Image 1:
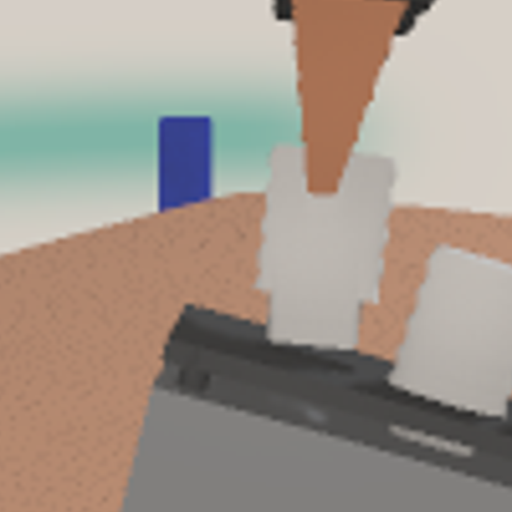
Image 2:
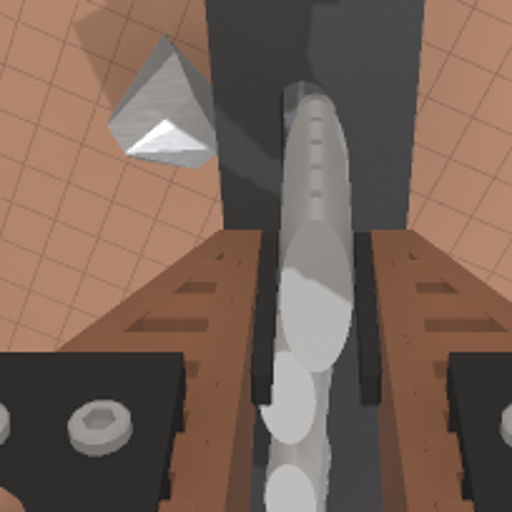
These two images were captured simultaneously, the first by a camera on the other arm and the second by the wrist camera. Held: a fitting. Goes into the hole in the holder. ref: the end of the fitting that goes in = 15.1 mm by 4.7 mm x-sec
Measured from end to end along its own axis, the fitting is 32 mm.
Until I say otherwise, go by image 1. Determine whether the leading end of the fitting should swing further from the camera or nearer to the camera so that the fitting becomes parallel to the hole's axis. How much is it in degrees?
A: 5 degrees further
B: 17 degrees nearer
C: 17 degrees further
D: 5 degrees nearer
A
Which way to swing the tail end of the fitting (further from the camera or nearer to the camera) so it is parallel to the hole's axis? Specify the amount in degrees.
5 degrees nearer
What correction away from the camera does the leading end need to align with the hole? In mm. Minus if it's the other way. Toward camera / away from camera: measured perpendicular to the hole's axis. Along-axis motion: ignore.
-1.6
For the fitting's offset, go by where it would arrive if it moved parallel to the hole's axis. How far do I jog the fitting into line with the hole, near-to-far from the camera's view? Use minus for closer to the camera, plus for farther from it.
-1.6 mm
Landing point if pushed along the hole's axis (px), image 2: (317, 134)
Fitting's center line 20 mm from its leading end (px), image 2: (316, 231)
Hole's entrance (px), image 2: (305, 134)
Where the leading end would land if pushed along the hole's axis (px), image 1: (307, 354)
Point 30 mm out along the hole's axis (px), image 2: (276, 306)
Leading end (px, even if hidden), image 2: (316, 144)
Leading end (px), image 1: (310, 343)
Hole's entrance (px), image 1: (307, 357)
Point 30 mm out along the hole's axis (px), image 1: (362, 185)
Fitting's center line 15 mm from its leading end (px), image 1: (321, 254)
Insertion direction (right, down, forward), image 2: [0.09, -0.64, 0.76]
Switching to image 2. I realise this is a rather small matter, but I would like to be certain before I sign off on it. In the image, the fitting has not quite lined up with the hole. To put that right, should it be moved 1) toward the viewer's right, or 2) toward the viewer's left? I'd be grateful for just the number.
2
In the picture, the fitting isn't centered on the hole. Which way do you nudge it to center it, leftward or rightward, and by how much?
Leftward, 1.6 mm
